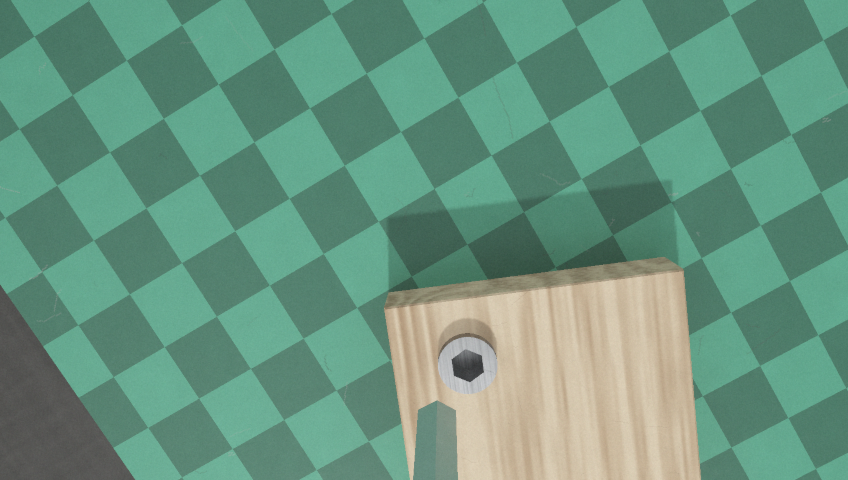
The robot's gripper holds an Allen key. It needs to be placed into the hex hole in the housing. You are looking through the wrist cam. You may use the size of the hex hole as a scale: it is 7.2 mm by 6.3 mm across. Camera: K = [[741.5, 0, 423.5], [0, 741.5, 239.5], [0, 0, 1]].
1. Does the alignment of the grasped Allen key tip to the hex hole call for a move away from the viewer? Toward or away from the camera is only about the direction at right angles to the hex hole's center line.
yes

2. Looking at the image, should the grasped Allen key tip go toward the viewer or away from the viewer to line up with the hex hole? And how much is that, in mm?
away, 5.5 mm

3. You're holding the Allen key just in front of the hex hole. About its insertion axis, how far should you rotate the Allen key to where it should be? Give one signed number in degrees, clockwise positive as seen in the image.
-8.0°

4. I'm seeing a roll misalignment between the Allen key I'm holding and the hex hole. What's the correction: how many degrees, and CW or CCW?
8.0° CCW

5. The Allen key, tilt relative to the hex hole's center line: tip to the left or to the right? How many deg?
right, 0.6 degrees

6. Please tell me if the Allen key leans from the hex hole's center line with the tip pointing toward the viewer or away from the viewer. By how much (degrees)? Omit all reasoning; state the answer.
toward, 6.5 degrees
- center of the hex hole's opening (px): [467, 365]
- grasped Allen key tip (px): [436, 418]
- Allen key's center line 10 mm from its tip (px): [436, 454]
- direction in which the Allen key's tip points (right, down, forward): [0.03, -0.28, 0.96]
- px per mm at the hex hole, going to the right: 4.9
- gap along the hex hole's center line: 39.4 mm
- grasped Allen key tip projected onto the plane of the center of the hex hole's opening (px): [438, 341]
